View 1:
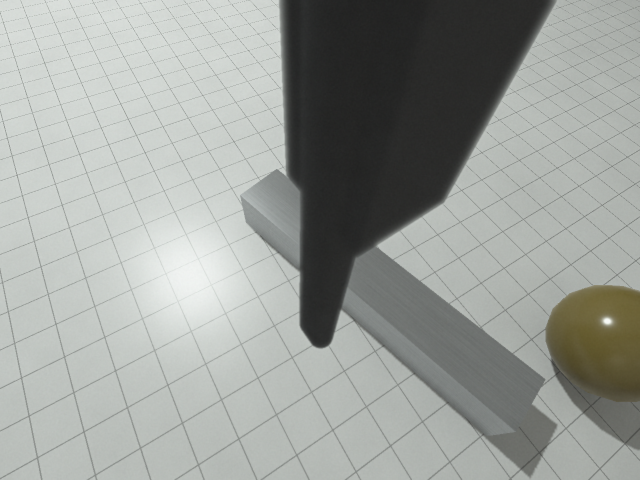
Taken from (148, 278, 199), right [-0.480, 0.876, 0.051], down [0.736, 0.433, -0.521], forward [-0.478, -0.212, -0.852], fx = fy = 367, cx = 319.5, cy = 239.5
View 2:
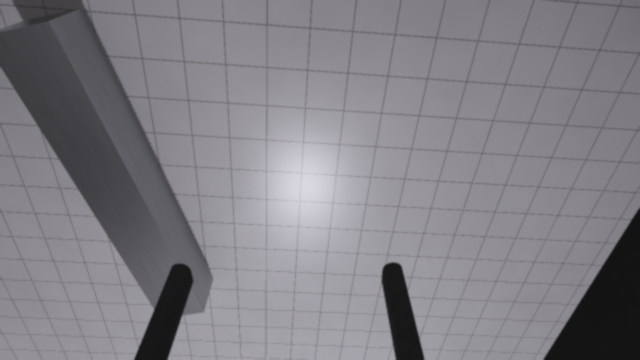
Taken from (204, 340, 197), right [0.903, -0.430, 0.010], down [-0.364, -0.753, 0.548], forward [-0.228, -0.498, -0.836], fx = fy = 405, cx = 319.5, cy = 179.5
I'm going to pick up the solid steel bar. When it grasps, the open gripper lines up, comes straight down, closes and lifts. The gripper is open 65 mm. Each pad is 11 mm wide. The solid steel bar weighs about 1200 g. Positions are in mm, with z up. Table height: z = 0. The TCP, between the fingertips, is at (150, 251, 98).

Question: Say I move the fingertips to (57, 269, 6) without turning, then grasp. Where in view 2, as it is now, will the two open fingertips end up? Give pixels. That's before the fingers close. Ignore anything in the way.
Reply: (76, 183) and (192, 182)

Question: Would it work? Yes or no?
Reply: Yes

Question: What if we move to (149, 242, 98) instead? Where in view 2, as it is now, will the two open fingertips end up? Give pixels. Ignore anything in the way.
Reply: (204, 292) and (387, 291)

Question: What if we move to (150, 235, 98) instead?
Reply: (217, 302) and (397, 301)

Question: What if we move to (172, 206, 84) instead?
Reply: (307, 301) and (463, 300)

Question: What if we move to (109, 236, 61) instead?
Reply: (157, 262) and (298, 262)

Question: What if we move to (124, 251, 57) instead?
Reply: (167, 223) and (313, 222)

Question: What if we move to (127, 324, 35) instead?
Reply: (77, 56) and (241, 56)

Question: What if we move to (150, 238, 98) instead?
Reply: (213, 298) and (394, 297)

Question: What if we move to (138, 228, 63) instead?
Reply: (220, 256) and (364, 256)
